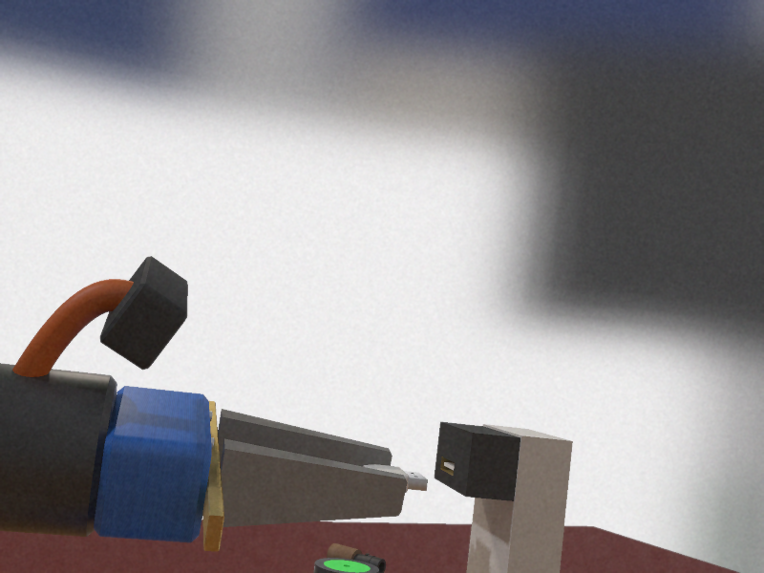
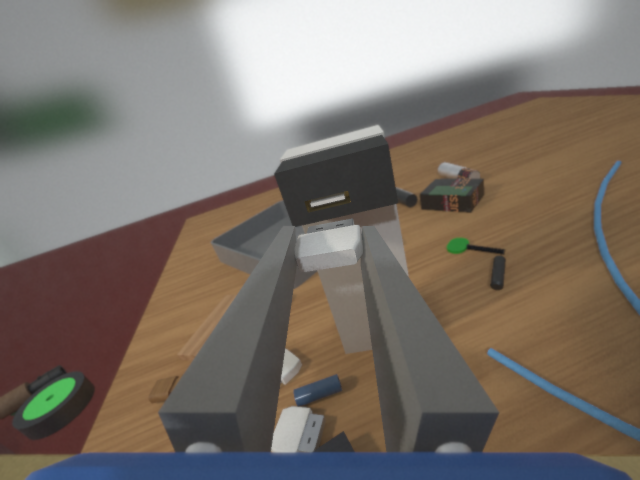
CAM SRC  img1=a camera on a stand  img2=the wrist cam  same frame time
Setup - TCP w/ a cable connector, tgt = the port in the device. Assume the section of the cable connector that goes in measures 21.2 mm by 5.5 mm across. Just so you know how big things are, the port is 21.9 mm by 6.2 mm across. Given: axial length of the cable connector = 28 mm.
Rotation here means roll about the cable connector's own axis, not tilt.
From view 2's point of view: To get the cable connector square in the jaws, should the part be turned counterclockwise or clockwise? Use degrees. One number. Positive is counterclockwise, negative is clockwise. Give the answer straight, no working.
-14

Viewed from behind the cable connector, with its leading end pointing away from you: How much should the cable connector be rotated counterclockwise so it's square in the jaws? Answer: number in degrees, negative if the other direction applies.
-14

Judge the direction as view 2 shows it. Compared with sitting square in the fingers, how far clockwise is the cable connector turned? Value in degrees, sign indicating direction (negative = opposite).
-14

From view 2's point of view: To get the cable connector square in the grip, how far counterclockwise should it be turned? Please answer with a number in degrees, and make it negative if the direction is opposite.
-14
